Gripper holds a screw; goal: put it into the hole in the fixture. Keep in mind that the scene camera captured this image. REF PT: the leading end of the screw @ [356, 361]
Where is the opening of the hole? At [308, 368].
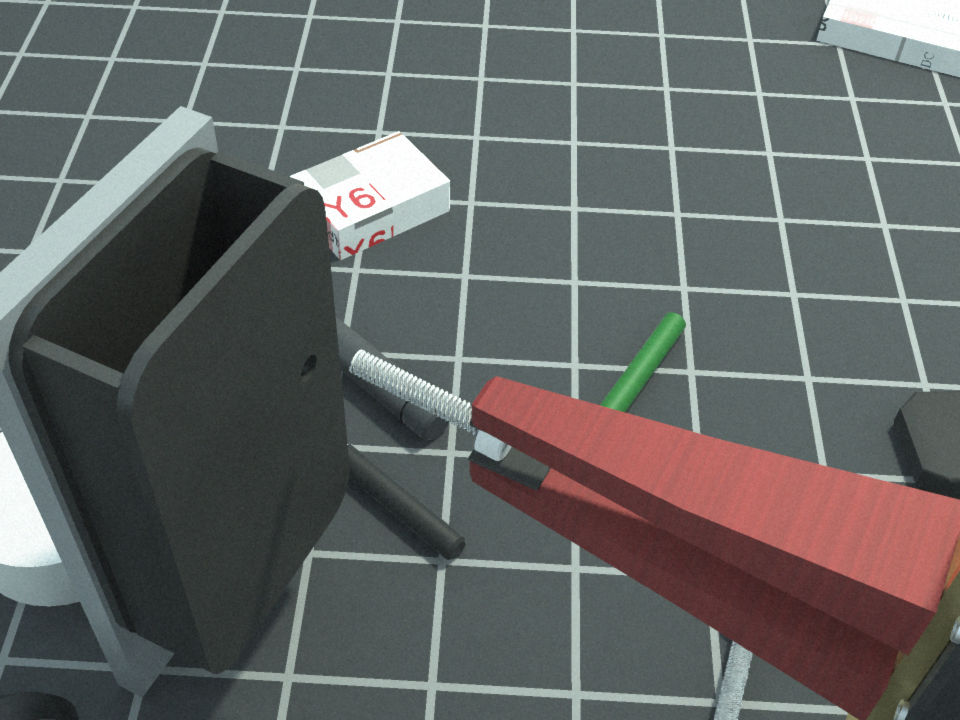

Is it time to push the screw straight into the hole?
No. Swing the screw's tail end 4° toward the top of the picture, pivoting on its leading end. Move the screw 5.5 mm toward the bottom of the picture and 3.0 mm toward the viewer. Then push it straight in.
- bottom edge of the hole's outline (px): [303, 382]
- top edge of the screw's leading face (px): [361, 349]
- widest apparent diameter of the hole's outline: 30 px
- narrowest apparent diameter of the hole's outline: 12 px
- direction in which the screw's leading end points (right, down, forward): [-0.87, -0.42, 0.24]
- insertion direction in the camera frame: [-0.90, -0.35, 0.27]
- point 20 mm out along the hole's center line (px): [387, 400]
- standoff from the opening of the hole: 8.6 mm
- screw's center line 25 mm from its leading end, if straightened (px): [456, 401]
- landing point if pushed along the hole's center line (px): [322, 347]
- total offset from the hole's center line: 6.2 mm
